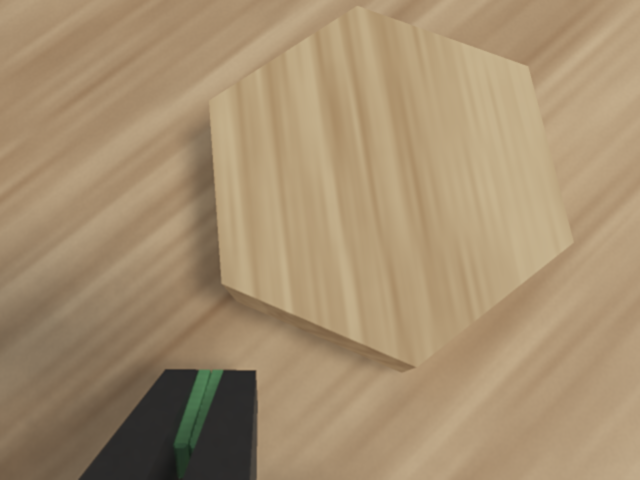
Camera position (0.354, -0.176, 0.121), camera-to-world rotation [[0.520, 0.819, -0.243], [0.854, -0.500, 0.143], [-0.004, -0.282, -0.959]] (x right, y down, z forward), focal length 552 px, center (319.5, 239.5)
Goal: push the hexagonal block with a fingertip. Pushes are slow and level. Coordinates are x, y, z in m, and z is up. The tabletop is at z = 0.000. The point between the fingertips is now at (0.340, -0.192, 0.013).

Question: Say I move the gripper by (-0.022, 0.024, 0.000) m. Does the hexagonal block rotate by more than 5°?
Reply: Yes
